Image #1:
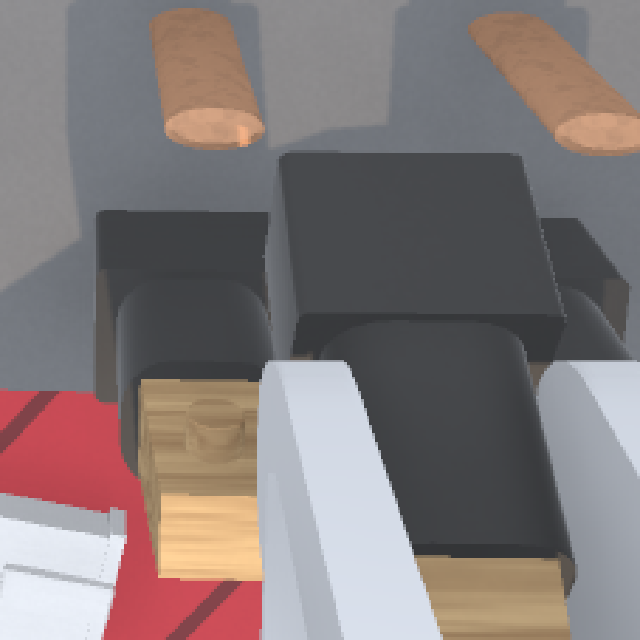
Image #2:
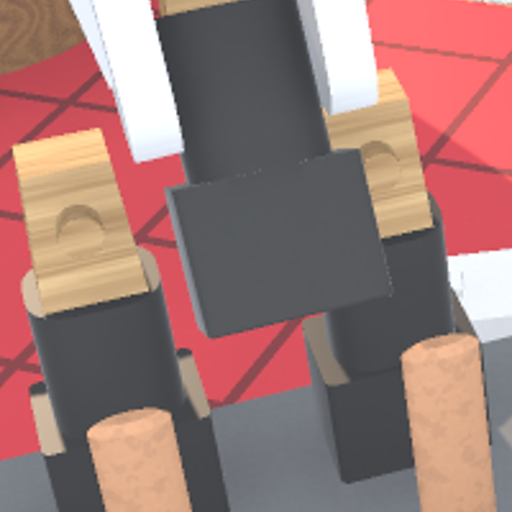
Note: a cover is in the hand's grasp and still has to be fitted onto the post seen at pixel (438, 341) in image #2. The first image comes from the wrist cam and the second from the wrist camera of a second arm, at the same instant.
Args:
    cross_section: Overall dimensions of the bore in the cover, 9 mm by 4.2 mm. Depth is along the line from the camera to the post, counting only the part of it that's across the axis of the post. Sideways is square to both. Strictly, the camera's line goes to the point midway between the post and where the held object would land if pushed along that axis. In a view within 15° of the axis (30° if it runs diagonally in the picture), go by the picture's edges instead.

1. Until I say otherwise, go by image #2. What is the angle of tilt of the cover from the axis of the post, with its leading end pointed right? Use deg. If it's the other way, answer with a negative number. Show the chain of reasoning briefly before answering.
Leading end at (294, 312)
30 mm back along its center line: (227, 35)
If it were straight, that would be at (253, 65)
The difference has a component of 26.3 px left
At about 9.98 px/mm, that's 26.3 / 9.98 = 2.6 mm
Its rear end leans asin(2.6 / 30) = 5° that way, so its leading end points right
Answer: 5
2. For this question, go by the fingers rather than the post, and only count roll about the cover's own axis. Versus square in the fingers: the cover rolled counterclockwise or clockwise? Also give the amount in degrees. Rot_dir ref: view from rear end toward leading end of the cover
counterclockwise, 1 deg
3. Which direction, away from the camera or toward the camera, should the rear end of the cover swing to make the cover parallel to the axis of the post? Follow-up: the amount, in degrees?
toward, 29 deg
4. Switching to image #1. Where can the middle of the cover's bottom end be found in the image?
(388, 208)
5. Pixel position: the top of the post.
(215, 132)
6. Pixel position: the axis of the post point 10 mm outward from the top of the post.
(225, 175)
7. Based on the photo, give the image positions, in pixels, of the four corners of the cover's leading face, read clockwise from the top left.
(278, 148), (525, 150), (491, 263), (262, 261)
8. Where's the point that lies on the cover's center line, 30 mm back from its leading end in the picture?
(450, 548)
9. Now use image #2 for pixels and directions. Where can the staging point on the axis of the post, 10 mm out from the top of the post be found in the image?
(429, 265)
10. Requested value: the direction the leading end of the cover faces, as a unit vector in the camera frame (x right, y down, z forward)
[0.21, 0.97, 0.14]
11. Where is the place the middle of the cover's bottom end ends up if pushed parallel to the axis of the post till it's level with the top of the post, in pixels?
(300, 348)
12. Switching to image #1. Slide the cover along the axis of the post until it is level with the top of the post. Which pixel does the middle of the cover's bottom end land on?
(378, 186)
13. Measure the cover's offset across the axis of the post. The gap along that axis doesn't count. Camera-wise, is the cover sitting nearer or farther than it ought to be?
farther
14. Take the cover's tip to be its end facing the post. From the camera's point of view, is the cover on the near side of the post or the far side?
The far side.
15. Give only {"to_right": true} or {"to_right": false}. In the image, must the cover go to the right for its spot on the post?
{"to_right": false}
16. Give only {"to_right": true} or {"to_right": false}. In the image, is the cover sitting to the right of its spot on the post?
{"to_right": true}
